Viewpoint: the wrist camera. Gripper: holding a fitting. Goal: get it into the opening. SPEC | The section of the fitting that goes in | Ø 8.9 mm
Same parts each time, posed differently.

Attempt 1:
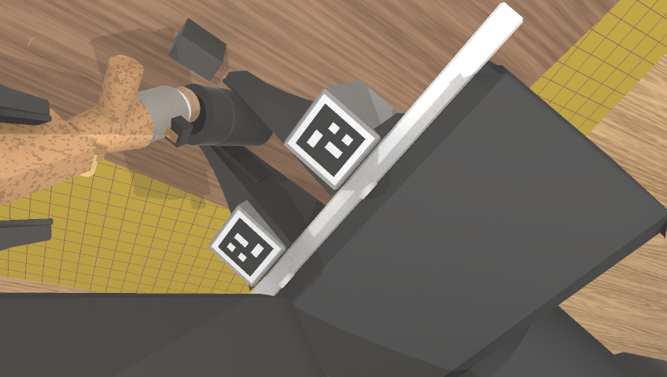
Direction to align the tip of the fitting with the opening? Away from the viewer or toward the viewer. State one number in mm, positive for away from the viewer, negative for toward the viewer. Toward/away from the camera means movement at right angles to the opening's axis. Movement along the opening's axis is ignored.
-0.6

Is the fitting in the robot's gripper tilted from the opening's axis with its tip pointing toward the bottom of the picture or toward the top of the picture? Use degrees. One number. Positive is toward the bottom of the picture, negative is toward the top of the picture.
-17

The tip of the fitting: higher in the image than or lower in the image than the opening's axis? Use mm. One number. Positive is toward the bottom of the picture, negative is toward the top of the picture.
-2.4
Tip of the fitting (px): (186, 104)
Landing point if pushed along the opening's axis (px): (191, 104)
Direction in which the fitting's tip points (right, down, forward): [0.41, -0.37, 0.83]

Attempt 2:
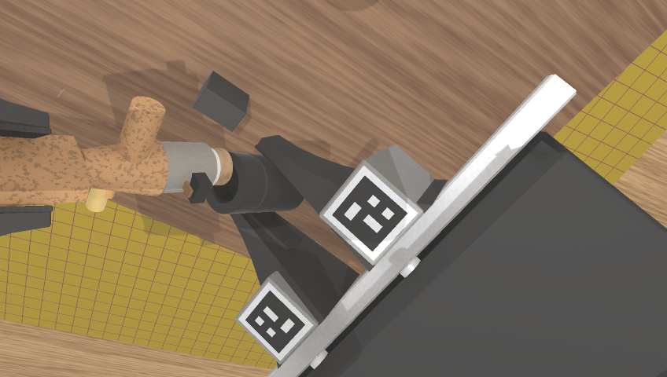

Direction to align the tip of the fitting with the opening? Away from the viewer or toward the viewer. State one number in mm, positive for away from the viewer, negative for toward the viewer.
+0.1

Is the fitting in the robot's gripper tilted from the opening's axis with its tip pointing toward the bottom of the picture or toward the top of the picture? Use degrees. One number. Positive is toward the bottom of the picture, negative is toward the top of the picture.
-4

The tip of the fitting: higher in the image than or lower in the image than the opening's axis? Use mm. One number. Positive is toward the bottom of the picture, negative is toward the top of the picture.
-3.8
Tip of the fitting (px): (222, 166)
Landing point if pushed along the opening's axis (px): (224, 166)
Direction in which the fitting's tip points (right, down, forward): [0.66, -0.05, 0.75]

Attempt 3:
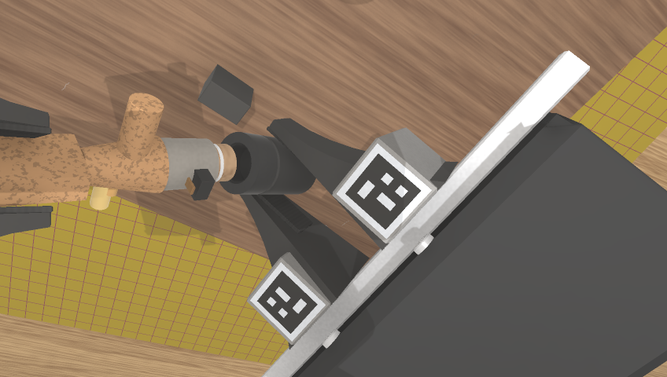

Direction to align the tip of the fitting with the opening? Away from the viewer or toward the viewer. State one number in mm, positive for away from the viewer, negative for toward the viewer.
0.0

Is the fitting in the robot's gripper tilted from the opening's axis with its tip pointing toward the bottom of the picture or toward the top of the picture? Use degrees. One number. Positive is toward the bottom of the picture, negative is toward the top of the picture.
-5

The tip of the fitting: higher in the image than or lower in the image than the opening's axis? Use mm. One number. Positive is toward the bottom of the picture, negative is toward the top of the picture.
0.0
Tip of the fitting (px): (226, 162)
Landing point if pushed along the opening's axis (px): (236, 163)
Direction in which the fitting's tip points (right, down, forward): [0.70, -0.07, 0.71]

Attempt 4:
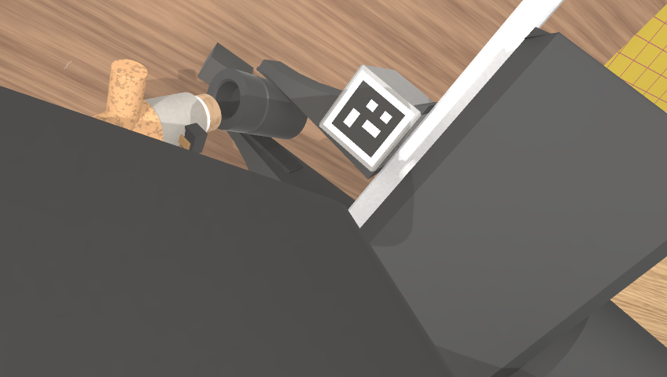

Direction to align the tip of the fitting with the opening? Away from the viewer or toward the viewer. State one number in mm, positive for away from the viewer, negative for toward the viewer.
0.0

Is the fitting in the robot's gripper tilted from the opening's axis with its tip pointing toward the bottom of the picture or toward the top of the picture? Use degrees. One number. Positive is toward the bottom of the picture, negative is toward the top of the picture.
-19

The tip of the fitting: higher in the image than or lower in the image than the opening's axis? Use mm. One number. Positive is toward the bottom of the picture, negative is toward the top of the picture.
+3.9
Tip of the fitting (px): (209, 112)
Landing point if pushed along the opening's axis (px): (223, 114)
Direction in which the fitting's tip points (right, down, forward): [0.58, -0.32, 0.75]

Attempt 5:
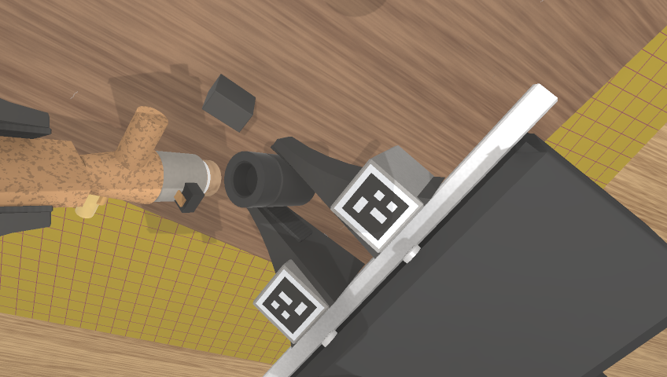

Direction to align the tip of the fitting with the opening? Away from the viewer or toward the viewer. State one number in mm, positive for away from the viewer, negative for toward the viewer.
0.0

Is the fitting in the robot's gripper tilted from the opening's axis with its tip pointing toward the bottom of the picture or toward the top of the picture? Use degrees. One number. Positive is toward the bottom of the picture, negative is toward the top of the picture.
0

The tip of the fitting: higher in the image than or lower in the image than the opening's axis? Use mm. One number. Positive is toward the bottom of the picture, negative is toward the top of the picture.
0.0
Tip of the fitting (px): (209, 178)
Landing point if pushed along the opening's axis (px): (243, 179)
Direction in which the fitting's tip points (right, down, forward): [0.56, 0.01, 0.83]

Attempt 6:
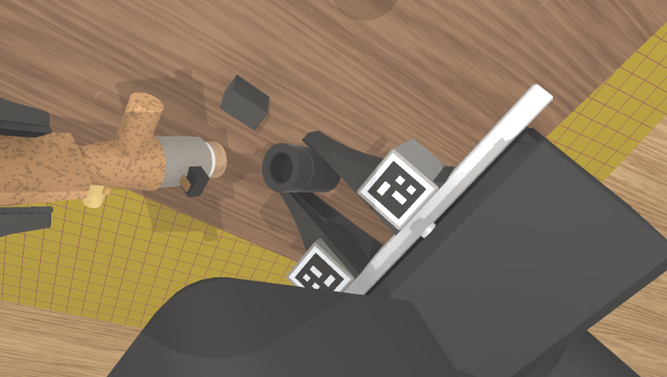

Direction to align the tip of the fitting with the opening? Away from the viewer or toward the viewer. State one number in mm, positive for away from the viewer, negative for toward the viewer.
+5.8

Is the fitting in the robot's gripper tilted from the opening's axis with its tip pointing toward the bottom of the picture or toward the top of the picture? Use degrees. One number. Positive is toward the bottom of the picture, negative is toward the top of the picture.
-6

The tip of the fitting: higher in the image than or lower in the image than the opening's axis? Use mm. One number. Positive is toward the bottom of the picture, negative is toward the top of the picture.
-0.8
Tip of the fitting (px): (215, 159)
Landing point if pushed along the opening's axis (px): (294, 166)
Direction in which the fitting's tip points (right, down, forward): [0.61, -0.08, 0.79]

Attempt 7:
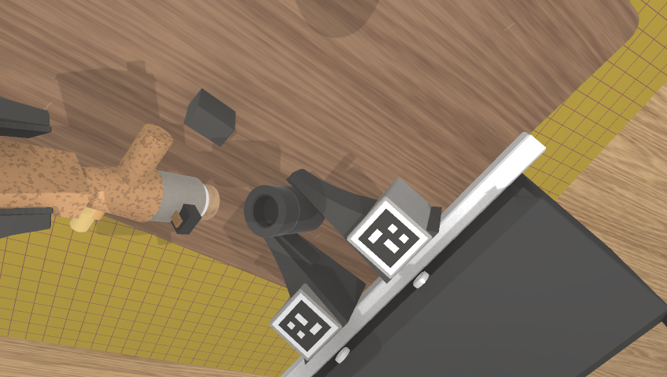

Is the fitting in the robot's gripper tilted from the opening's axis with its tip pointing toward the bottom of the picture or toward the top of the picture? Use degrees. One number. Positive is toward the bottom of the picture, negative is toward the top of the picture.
+7

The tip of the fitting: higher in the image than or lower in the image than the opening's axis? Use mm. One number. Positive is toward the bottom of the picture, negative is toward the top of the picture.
-2.8
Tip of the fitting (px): (207, 202)
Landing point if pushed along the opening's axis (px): (264, 201)
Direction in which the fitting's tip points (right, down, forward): [0.55, 0.13, 0.82]

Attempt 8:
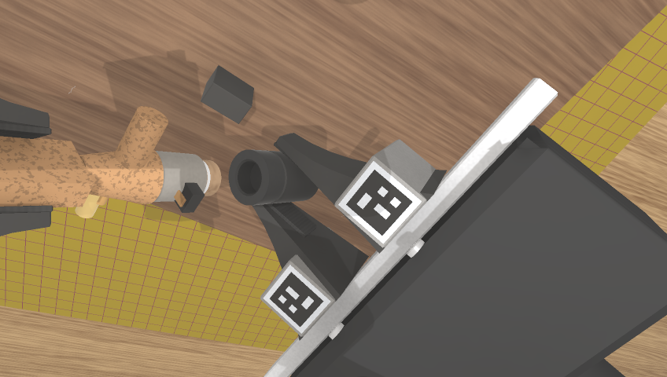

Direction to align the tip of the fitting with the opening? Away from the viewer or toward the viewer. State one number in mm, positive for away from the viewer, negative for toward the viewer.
0.0

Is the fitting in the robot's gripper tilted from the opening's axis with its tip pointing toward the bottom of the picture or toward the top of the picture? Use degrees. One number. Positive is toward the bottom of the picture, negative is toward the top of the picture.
+2

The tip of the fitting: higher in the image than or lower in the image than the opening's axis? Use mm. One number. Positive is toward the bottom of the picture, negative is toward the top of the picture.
0.0
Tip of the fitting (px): (209, 178)
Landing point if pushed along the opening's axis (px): (248, 177)
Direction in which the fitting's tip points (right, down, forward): [0.56, 0.01, 0.83]
